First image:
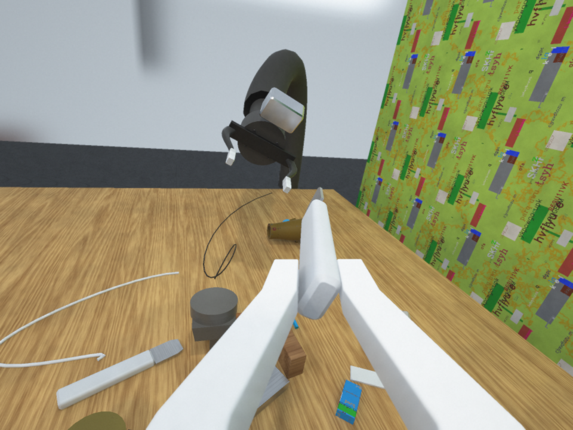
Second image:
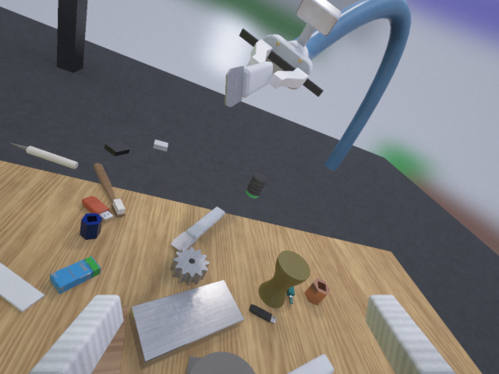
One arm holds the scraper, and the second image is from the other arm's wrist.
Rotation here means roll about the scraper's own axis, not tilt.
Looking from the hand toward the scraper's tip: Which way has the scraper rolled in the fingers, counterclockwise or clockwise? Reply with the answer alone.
clockwise
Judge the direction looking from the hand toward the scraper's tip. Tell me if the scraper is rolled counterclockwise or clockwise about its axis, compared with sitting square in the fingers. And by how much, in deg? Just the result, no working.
clockwise, 28°
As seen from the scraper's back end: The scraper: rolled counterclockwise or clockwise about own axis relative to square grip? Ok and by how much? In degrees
clockwise, 28°
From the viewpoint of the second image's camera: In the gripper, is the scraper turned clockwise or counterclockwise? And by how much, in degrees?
counterclockwise, 28°
